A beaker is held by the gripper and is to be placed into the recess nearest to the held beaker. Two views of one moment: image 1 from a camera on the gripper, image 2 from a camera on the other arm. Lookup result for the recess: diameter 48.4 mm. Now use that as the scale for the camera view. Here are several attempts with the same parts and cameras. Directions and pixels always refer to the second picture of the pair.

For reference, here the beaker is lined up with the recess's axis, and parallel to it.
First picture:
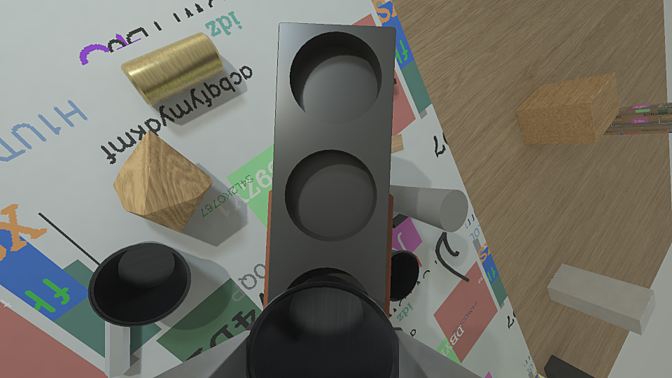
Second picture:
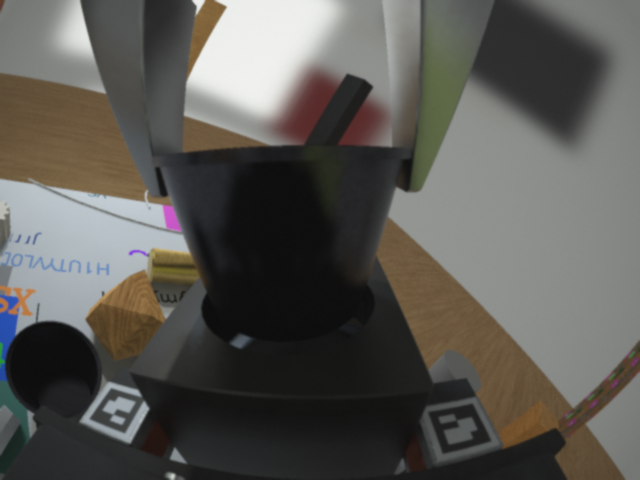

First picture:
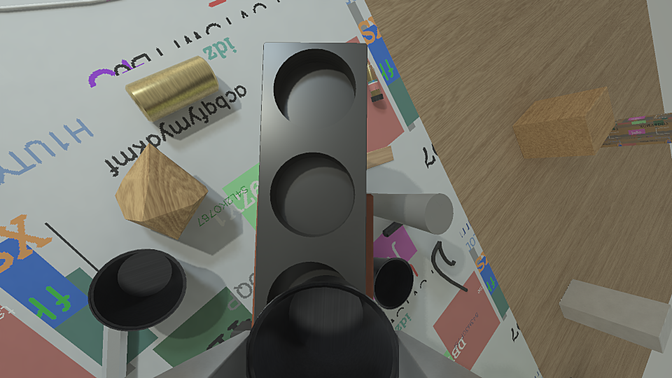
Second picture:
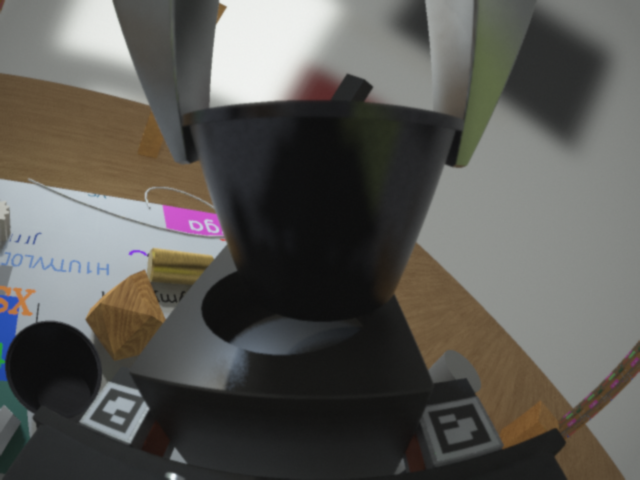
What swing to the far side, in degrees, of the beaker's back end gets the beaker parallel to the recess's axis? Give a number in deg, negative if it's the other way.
4
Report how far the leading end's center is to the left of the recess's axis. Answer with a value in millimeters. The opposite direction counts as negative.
-9.1
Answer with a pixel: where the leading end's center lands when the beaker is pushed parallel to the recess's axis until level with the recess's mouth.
(320, 297)

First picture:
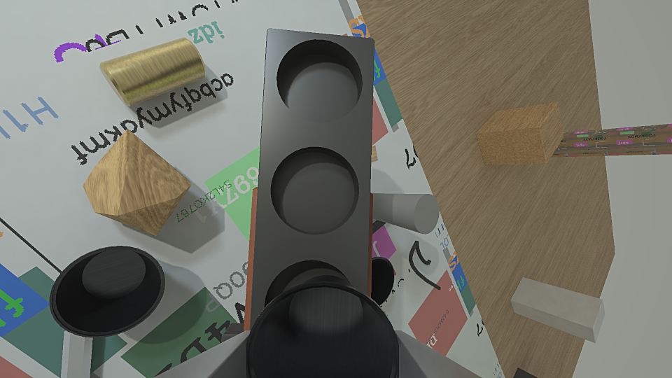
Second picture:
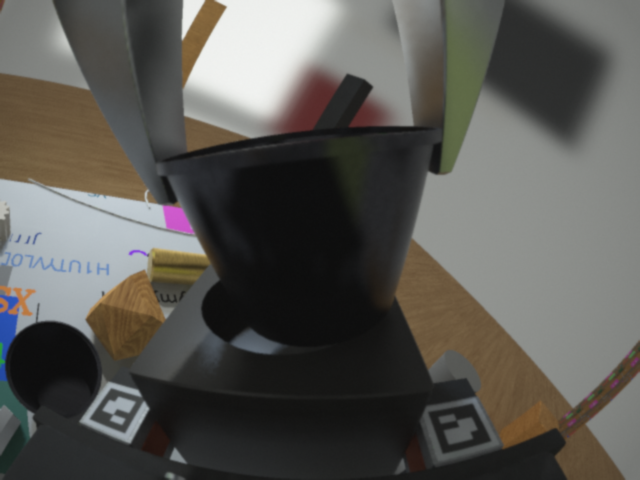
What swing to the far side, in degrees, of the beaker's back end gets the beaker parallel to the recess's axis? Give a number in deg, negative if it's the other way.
4
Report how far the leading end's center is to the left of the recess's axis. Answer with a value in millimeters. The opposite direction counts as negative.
-7.9
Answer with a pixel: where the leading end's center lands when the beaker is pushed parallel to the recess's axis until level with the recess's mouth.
(316, 300)

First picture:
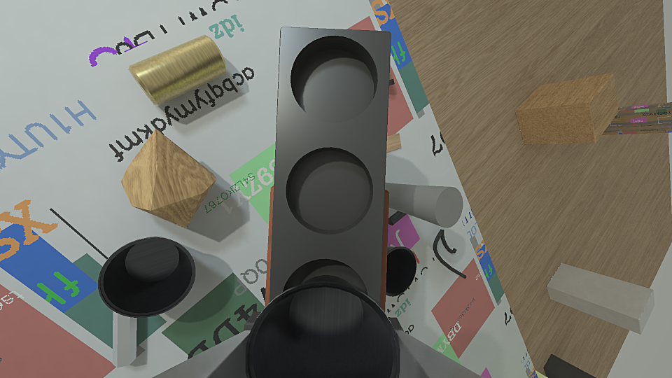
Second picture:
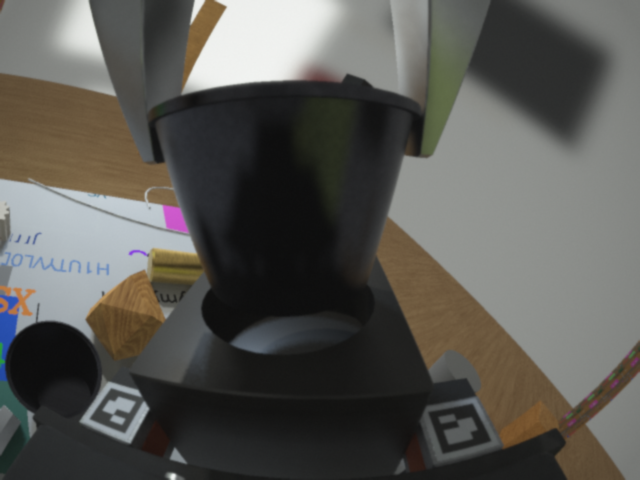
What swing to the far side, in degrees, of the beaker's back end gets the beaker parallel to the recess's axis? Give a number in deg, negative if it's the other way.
0
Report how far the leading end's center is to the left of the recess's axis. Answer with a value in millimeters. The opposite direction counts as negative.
-0.8
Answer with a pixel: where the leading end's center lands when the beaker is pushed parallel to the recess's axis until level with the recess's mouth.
(290, 299)

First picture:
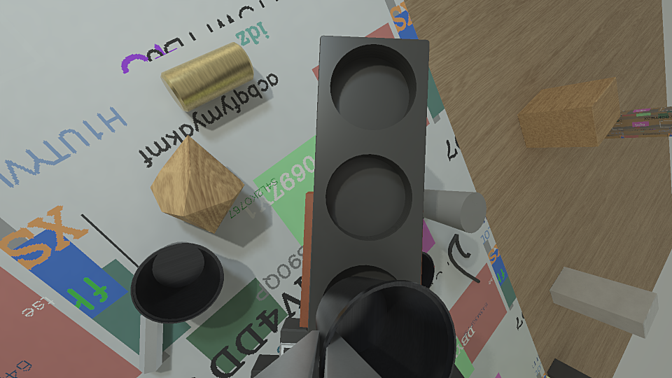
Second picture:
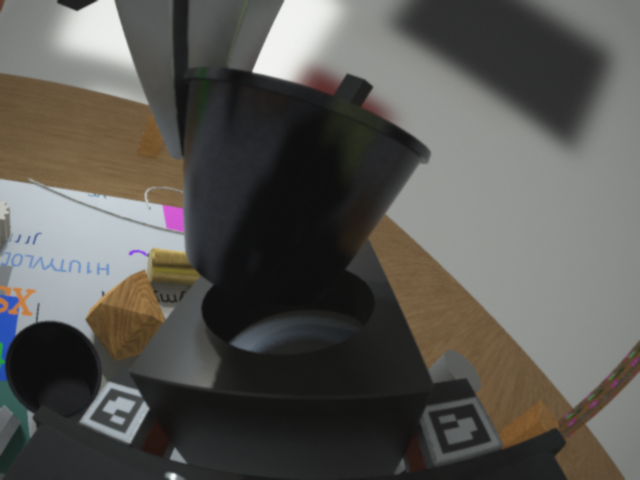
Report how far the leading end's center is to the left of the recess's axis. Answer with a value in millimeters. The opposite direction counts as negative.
6.7
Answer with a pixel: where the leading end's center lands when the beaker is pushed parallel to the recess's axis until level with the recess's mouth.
(263, 293)
